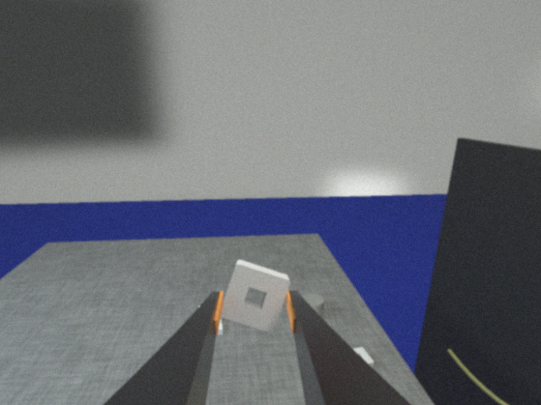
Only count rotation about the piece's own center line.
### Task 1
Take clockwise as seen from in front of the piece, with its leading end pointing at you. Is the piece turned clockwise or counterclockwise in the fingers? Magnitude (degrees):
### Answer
Counterclockwise, 19°

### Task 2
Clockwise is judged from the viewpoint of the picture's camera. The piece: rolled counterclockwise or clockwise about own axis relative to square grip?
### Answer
Clockwise

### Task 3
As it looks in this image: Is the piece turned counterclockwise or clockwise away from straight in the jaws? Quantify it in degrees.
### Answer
Clockwise, 19°

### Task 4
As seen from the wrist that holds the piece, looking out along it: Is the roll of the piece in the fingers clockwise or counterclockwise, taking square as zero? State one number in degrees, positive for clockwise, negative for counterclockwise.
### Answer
19
